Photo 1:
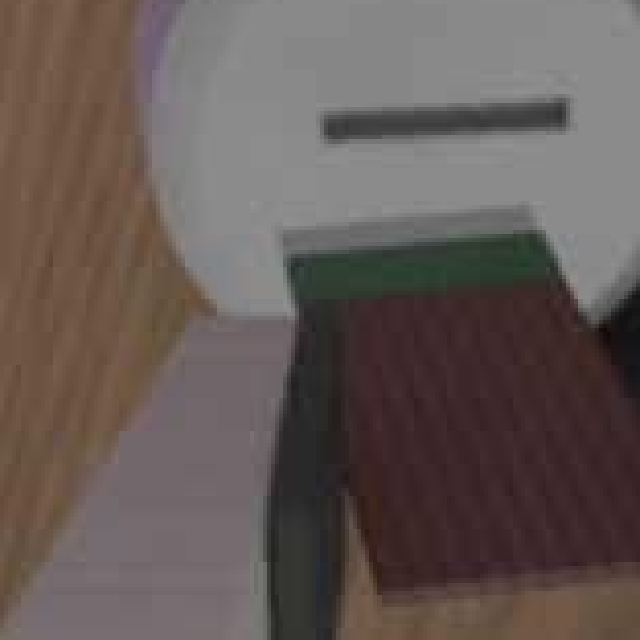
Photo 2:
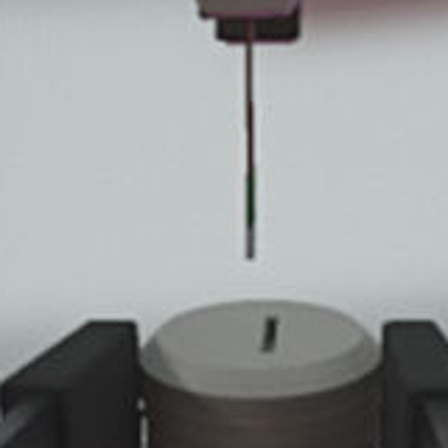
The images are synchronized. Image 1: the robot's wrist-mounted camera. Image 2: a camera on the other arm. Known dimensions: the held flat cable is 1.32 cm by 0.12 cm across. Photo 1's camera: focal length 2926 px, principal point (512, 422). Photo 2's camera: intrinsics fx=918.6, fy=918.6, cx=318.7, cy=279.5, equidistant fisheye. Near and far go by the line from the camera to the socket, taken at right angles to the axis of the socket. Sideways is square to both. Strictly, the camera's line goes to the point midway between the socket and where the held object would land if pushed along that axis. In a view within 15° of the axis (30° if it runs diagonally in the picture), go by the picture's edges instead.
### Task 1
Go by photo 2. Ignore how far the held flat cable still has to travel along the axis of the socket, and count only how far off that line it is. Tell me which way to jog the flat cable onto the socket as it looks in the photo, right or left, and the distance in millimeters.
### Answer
Right, 2 millimeters
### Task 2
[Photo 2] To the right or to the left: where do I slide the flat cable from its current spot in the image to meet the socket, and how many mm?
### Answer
To the right, 2 mm
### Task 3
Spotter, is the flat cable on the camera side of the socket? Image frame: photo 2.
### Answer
No
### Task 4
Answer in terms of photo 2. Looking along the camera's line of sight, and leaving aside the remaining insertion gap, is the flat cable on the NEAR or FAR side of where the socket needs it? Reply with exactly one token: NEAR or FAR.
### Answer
FAR
